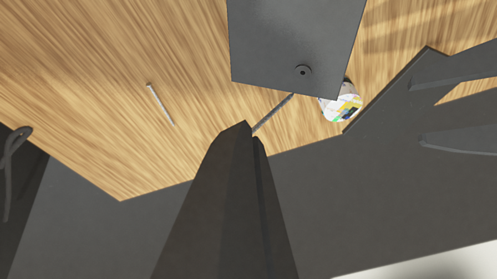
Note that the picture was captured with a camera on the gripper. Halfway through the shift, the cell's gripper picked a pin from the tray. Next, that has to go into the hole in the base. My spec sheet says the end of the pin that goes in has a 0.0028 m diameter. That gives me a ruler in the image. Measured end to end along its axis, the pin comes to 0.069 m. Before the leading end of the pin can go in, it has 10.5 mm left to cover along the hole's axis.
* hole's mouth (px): (302, 72)
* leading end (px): (294, 92)
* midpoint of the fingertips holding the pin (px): (242, 136)
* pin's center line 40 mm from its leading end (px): (260, 123)
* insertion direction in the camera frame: [0.29, -0.73, 0.62]
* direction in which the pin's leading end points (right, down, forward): [0.55, -0.50, 0.66]
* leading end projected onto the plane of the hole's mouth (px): (297, 82)

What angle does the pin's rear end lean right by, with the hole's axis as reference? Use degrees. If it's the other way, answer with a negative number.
-18

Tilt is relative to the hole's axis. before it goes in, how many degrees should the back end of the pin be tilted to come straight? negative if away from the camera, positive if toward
-10°

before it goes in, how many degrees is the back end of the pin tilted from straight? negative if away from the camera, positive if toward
+10°

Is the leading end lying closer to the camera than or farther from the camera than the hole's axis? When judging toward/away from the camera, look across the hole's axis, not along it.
farther

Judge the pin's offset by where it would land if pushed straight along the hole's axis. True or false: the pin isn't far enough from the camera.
False
